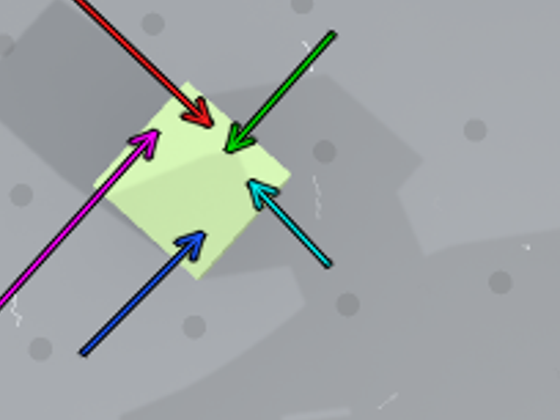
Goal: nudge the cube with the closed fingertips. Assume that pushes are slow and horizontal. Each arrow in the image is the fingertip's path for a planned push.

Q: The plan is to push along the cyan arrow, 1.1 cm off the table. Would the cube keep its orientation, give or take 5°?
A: No
